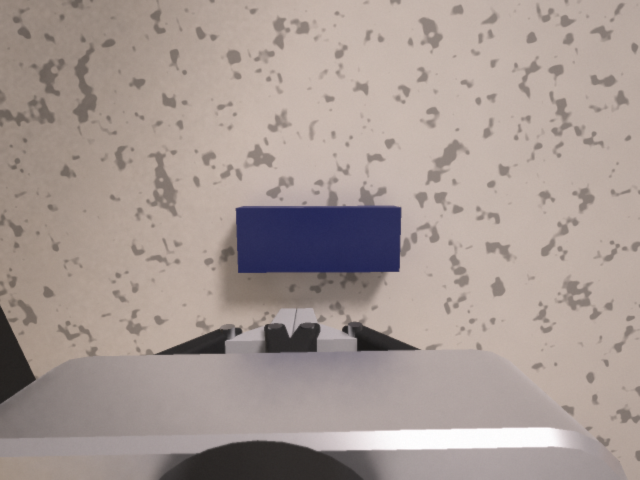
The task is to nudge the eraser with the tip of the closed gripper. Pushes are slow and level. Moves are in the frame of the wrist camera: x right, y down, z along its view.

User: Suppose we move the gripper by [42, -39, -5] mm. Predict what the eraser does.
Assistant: It slides, and turns counterclockwise by about 30° (seen from above).
